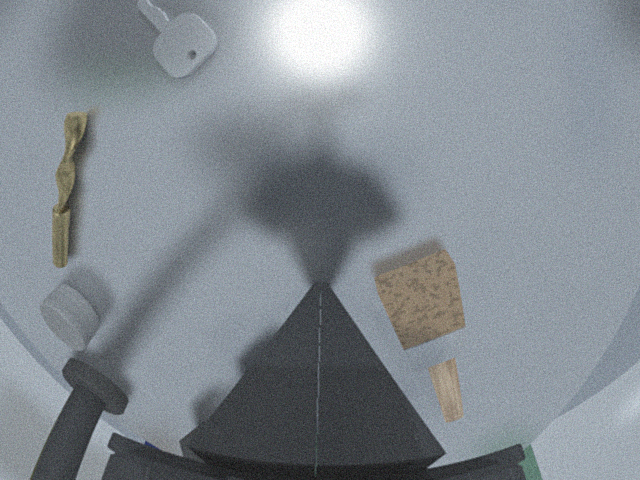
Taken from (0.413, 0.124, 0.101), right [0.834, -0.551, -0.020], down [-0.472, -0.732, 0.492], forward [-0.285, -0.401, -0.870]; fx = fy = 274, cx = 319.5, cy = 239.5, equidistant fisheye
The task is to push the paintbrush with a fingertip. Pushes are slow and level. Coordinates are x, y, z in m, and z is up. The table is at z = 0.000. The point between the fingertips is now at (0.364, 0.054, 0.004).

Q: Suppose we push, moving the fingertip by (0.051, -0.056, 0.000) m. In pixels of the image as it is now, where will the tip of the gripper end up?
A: (454, 317)

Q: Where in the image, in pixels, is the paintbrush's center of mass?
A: (440, 361)

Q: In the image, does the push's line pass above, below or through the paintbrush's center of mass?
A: Above it

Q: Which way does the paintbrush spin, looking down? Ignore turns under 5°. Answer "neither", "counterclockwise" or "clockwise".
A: clockwise

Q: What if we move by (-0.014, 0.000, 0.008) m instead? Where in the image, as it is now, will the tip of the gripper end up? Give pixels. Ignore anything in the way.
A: (294, 320)

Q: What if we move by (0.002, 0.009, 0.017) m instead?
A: (311, 307)
